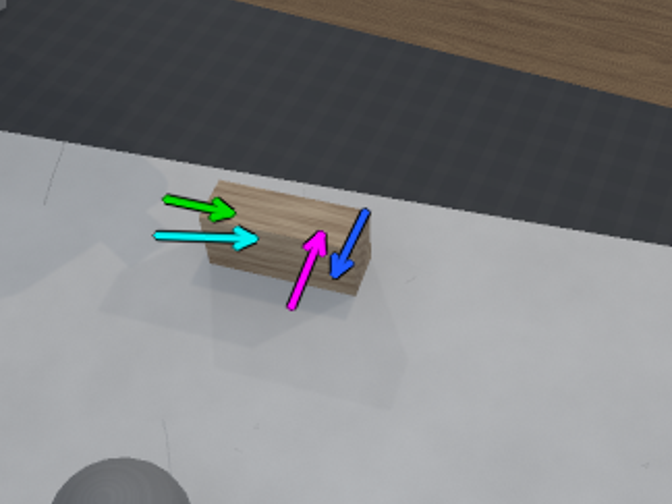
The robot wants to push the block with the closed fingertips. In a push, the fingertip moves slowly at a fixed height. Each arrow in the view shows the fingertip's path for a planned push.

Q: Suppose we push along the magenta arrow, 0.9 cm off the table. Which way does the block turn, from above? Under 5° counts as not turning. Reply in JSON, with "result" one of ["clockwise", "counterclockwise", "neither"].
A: {"result": "counterclockwise"}

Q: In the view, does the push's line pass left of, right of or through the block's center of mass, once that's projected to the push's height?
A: Right of it

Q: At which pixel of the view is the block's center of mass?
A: (287, 238)

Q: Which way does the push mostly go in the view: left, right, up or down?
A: up
